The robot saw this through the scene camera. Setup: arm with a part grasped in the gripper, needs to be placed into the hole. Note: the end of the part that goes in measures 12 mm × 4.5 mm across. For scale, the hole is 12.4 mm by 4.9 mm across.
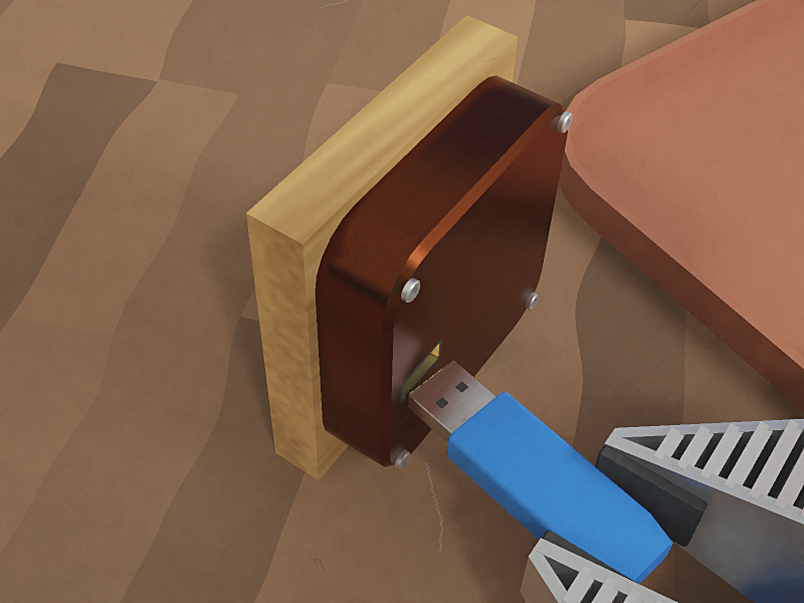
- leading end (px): (430,383)
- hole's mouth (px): (420,371)
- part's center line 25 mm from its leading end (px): (526,467)
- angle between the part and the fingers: 12.0 degrees
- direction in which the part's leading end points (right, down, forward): [-0.68, -0.58, 0.45]
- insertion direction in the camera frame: [-0.82, -0.45, 0.35]
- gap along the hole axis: 2 mm
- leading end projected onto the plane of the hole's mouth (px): (420,377)
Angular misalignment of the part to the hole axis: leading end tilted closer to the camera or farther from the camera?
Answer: farther
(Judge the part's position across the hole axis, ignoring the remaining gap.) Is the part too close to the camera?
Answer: No.
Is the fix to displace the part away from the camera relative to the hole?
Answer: No
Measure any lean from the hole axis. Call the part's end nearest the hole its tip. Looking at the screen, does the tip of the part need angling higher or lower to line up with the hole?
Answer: Lower
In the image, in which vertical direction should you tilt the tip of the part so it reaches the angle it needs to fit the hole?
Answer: Down
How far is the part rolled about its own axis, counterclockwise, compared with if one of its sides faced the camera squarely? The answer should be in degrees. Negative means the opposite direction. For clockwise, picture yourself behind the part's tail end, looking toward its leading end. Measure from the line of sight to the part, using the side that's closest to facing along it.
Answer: -26.7
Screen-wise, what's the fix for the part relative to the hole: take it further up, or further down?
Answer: Take it further up on the screen.
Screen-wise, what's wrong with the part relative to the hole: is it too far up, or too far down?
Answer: It's too far down on the screen.
